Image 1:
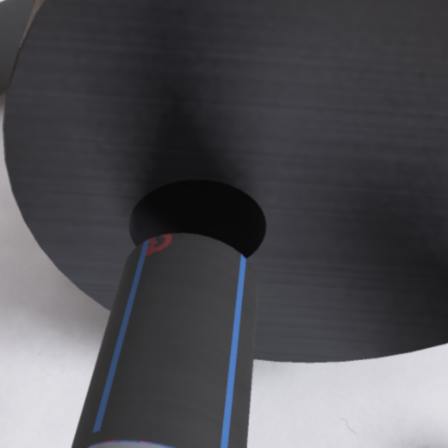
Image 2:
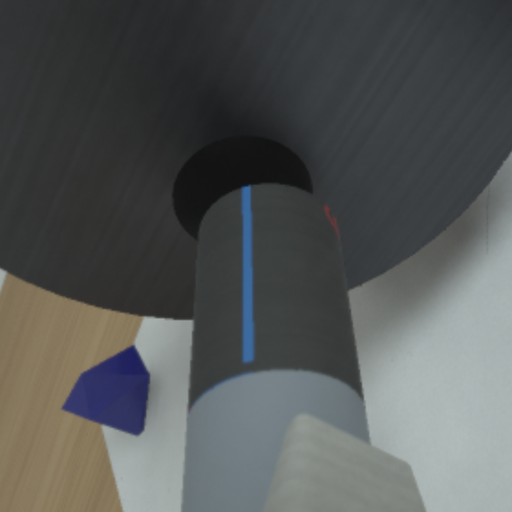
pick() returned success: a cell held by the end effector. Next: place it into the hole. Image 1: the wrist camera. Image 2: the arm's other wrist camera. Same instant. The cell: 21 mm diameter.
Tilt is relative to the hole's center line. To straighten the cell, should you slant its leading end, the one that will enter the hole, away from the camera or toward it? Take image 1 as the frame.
toward

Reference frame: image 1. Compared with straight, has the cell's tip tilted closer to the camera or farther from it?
Farther from the camera.

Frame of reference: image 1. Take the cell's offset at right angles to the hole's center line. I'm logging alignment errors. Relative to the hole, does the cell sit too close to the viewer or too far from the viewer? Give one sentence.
It sits too far from the viewer.

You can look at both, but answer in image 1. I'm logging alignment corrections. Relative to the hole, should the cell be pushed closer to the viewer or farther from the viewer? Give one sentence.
It should be pushed closer to the viewer.

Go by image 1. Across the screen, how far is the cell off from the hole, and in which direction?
1.0 mm to the left

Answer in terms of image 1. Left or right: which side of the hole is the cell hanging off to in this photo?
left

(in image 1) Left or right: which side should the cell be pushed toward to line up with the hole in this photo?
right

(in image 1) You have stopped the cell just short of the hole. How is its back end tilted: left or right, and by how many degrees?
Left, 7.1°

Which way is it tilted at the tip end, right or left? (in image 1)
right

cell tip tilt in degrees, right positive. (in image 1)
7.1
